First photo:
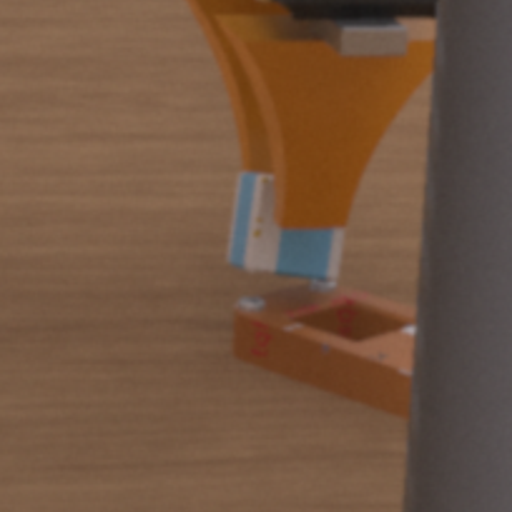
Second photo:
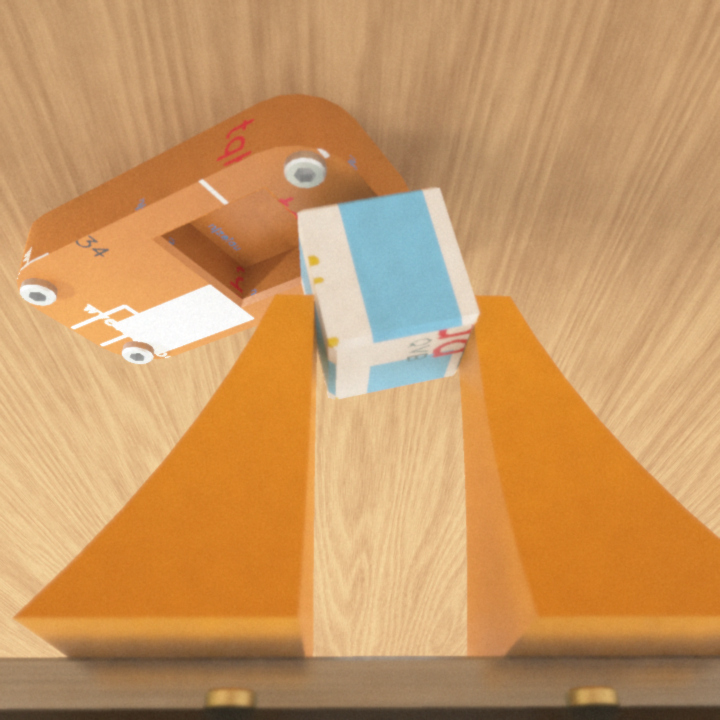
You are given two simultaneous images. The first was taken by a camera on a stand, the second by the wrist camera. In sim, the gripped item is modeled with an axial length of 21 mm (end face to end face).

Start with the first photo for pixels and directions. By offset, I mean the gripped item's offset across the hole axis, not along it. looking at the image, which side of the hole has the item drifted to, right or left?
left
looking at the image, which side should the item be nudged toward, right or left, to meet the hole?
right
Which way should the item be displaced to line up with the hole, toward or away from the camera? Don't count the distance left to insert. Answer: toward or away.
toward
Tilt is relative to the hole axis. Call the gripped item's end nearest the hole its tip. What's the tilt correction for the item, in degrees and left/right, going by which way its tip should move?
4.0° right
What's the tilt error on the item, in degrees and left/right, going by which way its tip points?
4.0° left
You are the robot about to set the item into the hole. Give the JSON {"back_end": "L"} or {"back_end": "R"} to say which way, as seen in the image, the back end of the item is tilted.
{"back_end": "R"}
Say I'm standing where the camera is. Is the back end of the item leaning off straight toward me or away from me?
Away
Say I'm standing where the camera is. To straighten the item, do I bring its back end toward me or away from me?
Toward
